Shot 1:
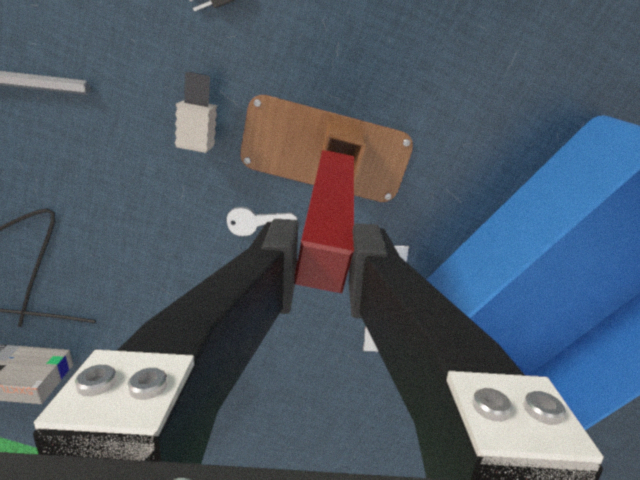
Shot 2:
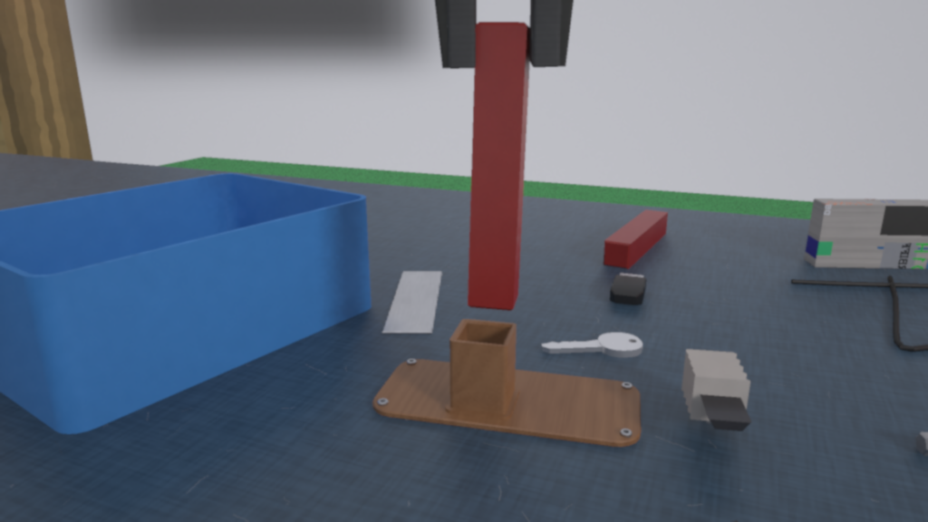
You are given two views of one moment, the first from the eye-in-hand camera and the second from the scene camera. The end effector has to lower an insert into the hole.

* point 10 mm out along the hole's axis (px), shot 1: [341, 162]
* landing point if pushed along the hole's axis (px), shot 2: [493, 329]
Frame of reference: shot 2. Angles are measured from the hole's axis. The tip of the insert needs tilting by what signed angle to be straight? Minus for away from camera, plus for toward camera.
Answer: -3°
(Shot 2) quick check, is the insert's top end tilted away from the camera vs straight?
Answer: yes
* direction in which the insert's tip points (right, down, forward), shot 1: [0.07, -0.48, 0.87]
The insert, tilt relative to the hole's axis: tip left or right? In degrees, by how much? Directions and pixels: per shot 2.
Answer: 2° left
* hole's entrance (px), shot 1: [341, 157]
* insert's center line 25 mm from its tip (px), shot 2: [495, 240]
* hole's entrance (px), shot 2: [483, 331]
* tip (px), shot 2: [493, 302]
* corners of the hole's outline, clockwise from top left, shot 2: [466, 321], [510, 325], [502, 343], [455, 339]
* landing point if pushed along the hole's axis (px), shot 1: [335, 162]
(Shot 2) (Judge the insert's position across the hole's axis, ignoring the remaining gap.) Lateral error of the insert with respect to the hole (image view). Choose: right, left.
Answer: Right
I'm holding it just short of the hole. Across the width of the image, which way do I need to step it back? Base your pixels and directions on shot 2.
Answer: To the left.
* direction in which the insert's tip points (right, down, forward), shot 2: [-0.03, 0.96, 0.26]
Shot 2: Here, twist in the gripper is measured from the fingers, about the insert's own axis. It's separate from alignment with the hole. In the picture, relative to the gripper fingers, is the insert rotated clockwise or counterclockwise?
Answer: It's rotated clockwise.
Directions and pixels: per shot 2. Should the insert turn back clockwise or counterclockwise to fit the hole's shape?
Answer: clockwise
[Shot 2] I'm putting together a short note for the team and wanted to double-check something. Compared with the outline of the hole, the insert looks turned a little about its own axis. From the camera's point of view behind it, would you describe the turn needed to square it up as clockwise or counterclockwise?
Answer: Clockwise
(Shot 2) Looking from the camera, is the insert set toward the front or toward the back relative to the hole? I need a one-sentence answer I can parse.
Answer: It is set toward the back.
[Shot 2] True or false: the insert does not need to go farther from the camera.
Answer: True
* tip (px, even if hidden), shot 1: [334, 167]
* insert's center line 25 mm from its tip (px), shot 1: [332, 184]
